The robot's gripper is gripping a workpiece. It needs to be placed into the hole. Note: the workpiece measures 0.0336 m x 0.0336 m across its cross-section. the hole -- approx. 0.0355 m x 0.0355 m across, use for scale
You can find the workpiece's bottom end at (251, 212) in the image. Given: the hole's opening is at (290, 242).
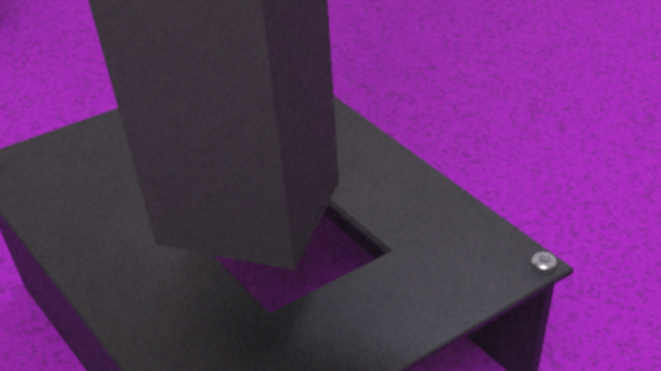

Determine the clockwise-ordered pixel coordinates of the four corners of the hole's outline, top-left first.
(195, 234), (308, 184), (387, 250), (269, 309)
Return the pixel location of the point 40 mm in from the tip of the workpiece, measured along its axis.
(226, 56)
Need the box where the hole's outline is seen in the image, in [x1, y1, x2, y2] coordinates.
[195, 184, 387, 309]
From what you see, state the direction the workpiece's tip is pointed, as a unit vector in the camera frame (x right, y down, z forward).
[-0.02, 0.66, 0.75]
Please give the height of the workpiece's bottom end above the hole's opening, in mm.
14.2 mm
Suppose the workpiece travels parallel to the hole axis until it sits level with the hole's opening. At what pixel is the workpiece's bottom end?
(258, 257)
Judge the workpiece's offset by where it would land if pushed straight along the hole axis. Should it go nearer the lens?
No
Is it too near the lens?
Yes
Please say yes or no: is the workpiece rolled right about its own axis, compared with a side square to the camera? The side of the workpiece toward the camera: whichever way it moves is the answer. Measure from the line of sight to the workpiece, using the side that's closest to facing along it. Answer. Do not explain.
No
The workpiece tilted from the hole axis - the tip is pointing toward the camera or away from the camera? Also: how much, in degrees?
Away, 1°
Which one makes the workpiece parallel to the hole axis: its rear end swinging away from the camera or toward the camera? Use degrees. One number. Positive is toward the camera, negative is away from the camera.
-1
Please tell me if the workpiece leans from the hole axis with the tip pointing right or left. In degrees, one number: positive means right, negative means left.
0
